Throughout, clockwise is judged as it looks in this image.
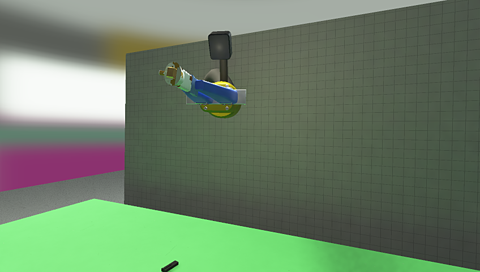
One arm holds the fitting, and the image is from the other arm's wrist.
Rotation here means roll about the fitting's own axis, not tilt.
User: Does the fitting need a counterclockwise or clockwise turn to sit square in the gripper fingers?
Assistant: Counterclockwise
